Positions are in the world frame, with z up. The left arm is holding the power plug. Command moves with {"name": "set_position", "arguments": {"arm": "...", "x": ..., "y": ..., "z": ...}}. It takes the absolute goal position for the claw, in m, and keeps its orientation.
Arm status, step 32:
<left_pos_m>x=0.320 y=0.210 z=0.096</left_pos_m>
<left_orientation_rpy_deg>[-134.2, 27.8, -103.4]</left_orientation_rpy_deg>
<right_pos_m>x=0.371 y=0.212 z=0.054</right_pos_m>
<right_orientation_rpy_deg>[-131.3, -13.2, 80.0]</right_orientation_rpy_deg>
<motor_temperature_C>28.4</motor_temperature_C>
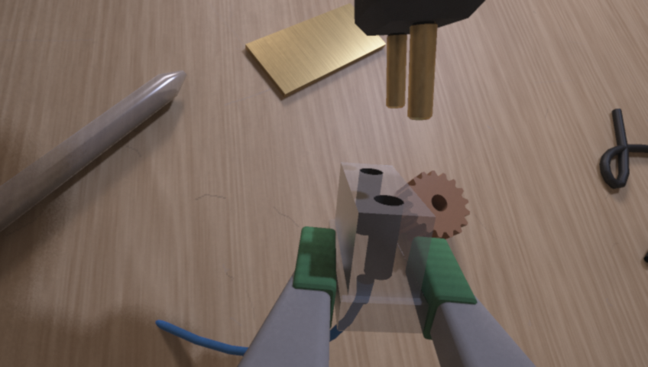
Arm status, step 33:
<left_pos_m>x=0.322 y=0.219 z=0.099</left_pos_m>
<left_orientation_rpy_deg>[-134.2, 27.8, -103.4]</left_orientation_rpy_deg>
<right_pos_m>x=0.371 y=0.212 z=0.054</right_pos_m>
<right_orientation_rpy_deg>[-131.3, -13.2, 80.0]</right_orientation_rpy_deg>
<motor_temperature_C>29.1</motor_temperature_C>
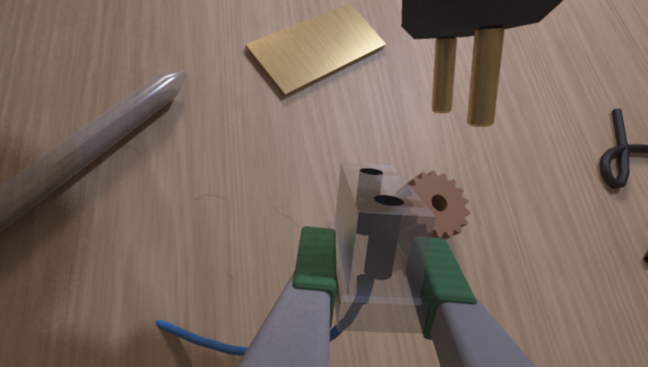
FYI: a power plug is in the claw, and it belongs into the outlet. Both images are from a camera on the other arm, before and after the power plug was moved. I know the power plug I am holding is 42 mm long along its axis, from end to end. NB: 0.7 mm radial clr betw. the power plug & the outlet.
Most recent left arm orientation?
[-134.2, 27.8, -103.4]
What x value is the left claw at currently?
0.322
